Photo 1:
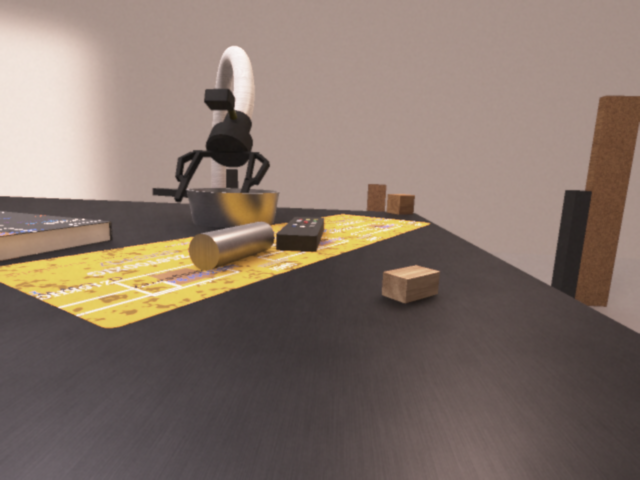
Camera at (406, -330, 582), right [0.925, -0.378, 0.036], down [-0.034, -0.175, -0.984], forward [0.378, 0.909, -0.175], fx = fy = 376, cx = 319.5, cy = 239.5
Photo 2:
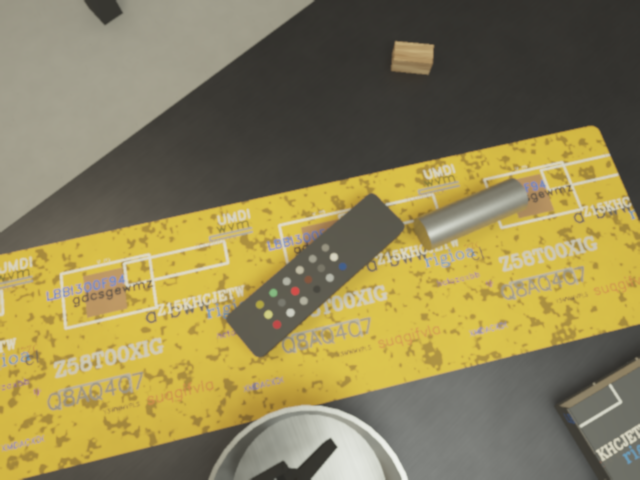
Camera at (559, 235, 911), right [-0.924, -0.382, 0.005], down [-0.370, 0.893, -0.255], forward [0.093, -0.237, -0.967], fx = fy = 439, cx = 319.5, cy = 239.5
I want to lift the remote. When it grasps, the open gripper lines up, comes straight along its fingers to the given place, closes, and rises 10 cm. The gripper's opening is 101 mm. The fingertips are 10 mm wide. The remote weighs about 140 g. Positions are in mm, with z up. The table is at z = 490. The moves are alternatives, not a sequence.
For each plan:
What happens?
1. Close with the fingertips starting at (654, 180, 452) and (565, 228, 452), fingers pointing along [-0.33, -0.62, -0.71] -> A finger hits the pan on the way in.
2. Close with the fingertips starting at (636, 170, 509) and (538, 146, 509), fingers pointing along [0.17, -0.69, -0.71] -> It slips out of the fingers as they lift.
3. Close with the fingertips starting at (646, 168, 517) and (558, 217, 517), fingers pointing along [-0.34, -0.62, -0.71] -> The fingers miss it, and close on air.
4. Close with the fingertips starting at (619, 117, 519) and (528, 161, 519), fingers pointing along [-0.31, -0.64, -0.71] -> The fingers miss it, and close on air.
